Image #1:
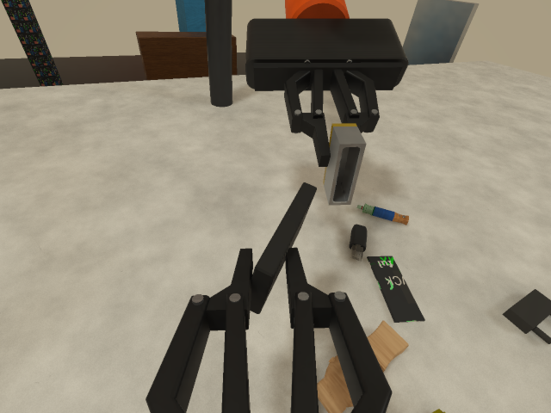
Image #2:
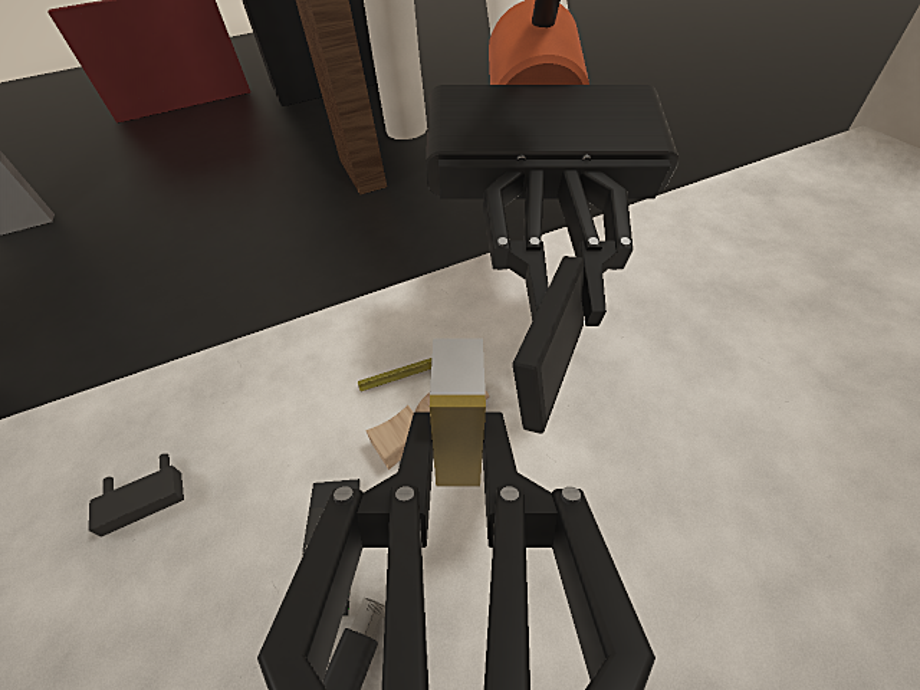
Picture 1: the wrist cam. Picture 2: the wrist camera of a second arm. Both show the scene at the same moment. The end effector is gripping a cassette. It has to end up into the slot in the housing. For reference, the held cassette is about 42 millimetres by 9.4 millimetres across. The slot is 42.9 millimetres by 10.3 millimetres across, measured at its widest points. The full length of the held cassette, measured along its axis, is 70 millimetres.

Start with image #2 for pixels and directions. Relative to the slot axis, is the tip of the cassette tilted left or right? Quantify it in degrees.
24° left

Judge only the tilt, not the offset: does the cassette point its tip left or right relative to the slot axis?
Left

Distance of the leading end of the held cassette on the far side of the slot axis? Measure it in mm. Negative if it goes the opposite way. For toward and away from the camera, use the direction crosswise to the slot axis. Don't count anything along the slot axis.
+21.7

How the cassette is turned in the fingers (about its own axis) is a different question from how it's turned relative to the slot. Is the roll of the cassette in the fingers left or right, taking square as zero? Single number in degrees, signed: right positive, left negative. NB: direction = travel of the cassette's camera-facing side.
-12

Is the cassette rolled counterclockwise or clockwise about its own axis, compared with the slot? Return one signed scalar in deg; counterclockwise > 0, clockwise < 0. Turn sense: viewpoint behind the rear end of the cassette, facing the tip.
-12
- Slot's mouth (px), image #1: (345, 177)
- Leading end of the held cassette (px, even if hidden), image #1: (301, 207)
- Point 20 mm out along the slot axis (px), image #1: (353, 197)
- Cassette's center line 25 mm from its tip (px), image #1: (288, 232)
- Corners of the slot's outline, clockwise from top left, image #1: (343, 147), (360, 147), (347, 202), (332, 202)
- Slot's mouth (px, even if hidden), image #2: (458, 386)
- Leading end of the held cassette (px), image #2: (528, 402)
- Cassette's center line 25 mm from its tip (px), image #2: (547, 357)
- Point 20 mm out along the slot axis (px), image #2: (458, 344)
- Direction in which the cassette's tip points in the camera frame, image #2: [-0.41, 0.69, -0.60]
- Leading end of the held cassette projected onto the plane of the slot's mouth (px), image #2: (530, 417)
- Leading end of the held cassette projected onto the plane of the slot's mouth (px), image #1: (300, 200)
